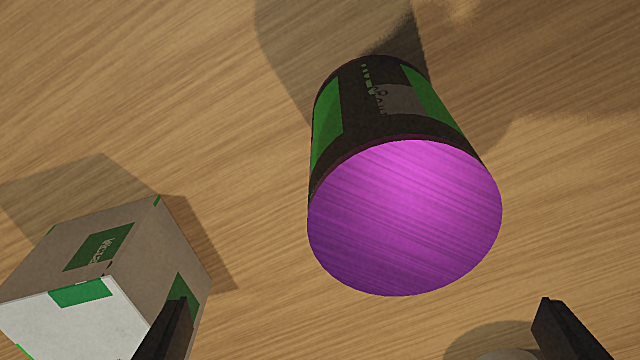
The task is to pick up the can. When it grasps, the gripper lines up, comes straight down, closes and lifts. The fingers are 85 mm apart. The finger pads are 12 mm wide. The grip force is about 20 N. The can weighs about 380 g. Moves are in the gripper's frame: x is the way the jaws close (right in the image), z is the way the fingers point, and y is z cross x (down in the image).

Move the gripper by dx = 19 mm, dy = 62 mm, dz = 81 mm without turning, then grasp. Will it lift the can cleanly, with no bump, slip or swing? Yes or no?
No

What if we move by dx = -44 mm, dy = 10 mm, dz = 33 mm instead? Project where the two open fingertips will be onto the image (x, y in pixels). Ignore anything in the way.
(88, 253) and (349, 254)

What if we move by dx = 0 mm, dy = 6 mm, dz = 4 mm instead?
(198, 316) and (522, 316)
